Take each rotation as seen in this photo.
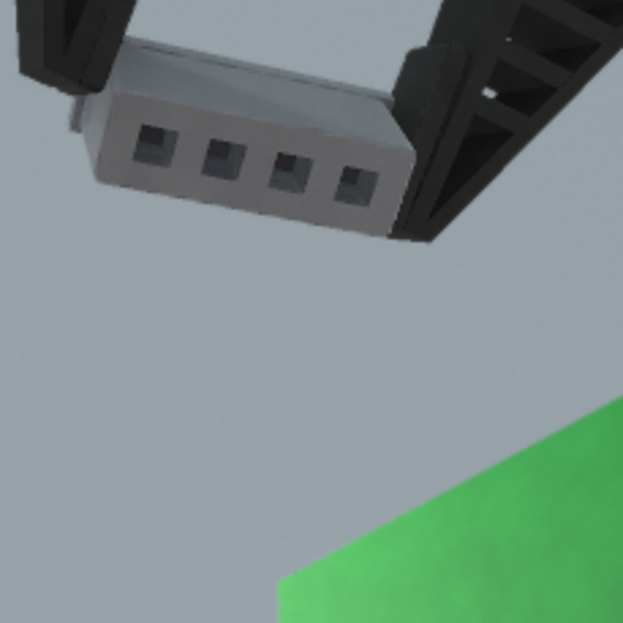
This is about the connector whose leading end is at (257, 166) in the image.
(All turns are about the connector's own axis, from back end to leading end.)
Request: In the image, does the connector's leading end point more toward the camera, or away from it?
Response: toward

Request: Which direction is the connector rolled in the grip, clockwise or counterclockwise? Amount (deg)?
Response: counterclockwise, 13 deg

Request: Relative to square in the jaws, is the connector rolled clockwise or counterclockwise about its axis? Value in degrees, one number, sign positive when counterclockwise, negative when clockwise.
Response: 13
